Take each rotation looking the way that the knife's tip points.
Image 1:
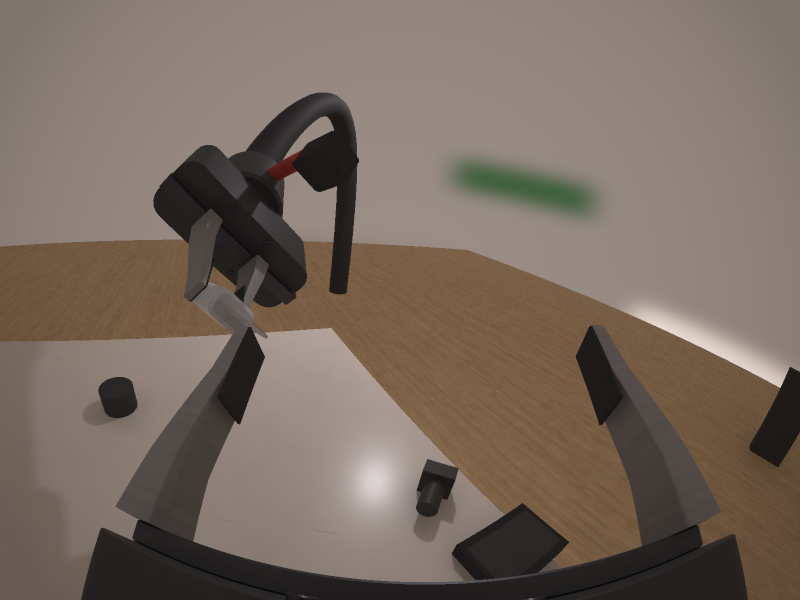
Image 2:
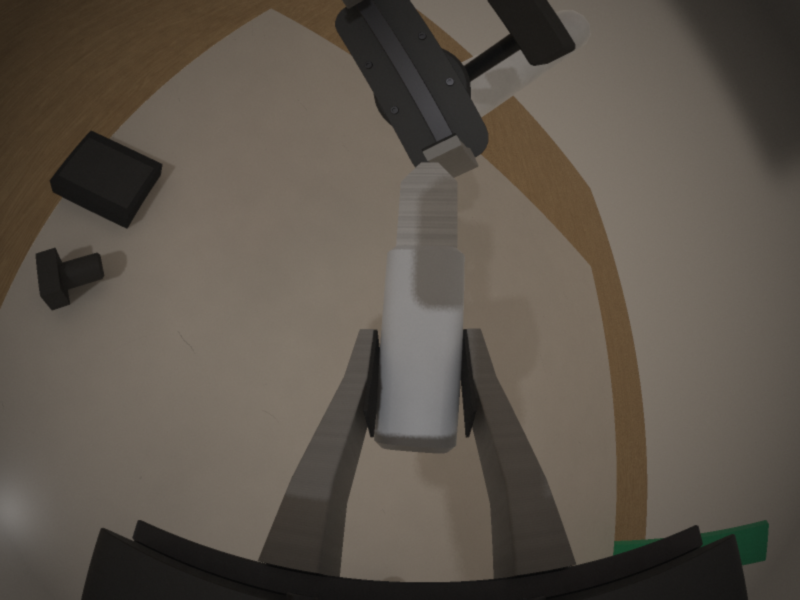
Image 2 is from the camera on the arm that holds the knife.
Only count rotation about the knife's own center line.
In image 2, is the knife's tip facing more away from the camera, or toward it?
Away
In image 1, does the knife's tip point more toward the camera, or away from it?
Toward
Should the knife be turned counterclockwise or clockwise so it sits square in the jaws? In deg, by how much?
Clockwise, 4.1°
